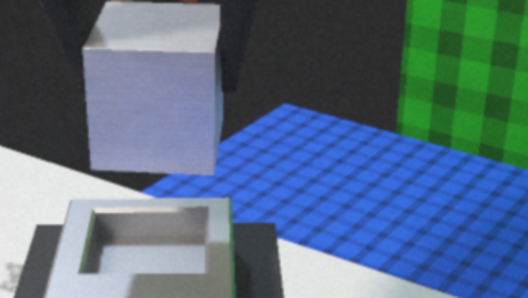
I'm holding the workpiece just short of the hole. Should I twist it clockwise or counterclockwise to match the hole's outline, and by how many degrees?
Counterclockwise, 5 degrees.

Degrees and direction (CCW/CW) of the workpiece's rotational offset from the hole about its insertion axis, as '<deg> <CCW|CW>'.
5 CW

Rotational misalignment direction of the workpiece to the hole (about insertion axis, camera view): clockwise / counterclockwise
clockwise

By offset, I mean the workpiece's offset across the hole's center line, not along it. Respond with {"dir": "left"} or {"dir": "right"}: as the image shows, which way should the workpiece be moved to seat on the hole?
{"dir": "left"}

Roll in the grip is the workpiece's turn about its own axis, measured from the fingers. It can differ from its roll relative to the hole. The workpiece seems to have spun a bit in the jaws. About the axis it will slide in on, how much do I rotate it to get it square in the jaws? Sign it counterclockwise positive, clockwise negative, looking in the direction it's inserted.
4°

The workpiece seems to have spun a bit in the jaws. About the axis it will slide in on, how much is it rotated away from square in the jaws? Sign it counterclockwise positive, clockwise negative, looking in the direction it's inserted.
-4°

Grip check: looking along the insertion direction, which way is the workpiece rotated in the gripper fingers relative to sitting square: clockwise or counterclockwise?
Clockwise

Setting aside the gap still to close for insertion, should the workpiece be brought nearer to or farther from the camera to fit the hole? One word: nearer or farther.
nearer

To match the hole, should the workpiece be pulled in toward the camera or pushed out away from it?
Pulled in

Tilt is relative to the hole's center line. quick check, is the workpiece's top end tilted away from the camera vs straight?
no
